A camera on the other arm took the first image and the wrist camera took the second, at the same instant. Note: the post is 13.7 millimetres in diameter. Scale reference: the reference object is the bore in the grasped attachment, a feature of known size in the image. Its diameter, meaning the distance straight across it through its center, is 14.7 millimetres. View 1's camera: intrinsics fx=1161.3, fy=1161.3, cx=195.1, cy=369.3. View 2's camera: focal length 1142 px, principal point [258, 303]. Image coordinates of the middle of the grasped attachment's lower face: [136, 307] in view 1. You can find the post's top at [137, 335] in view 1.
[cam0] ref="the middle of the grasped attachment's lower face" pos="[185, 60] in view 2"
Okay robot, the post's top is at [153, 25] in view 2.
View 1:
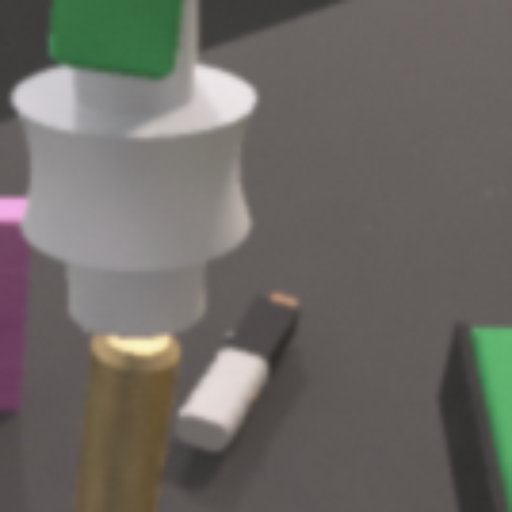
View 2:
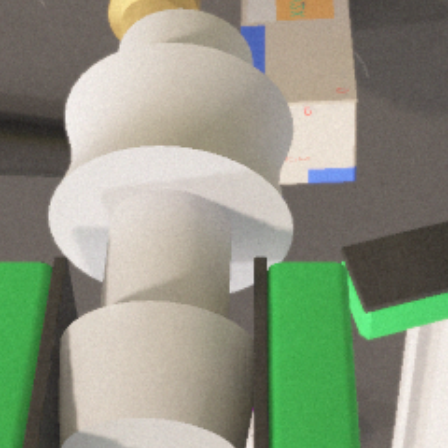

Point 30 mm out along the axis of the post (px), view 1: [161, 150]
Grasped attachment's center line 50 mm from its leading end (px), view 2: [161, 351]
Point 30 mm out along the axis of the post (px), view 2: [139, 158]

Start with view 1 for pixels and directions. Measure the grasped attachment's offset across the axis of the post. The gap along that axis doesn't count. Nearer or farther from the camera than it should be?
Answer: nearer

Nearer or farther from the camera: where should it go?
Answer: farther

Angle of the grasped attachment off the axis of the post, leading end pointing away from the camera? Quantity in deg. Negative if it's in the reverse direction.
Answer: -1
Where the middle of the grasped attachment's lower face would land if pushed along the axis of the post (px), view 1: [131, 353]
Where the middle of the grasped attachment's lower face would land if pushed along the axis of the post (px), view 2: [188, 28]
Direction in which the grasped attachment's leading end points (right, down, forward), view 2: [0.02, -0.82, 0.57]
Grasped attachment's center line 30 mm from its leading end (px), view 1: [134, 104]

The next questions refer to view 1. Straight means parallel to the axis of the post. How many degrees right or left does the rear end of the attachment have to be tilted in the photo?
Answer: 7° right.
